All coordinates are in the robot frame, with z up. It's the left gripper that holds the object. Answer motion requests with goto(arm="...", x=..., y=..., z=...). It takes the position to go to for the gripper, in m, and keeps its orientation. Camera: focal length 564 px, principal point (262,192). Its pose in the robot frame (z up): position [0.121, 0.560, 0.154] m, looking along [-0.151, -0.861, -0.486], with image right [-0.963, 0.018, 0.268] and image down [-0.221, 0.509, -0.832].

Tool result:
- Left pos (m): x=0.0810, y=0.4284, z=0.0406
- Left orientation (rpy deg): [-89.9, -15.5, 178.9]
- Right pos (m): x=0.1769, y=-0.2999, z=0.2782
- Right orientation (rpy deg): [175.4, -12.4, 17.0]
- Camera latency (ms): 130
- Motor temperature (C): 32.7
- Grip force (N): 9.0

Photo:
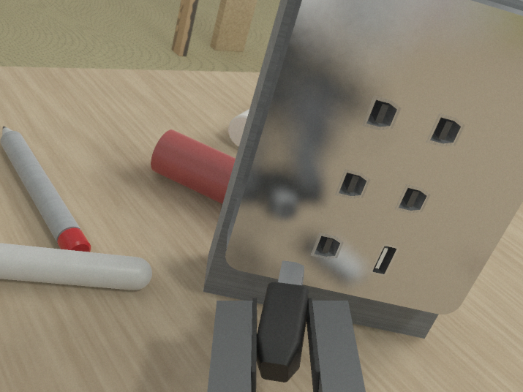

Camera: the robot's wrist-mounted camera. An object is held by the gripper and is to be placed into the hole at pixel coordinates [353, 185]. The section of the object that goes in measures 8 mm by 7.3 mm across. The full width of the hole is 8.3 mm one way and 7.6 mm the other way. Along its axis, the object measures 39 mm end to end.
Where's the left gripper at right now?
x=0.0810, y=0.4284, z=0.0406

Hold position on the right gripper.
goto(arm="right", x=0.1769, y=-0.2999, z=0.2782)

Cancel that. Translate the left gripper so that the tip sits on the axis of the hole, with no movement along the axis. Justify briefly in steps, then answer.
Now at x=0.0810, y=0.4284, z=0.0406
Move by x=-0.0142, y=0.0003, z=0.0263
x: 0.0810 - 0.0142 = 0.0668
y: 0.4284 + 0.0003 = 0.4287
z: 0.0406 + 0.0263 = 0.0669
Answer: goto(arm="left", x=0.0668, y=0.4287, z=0.0669)
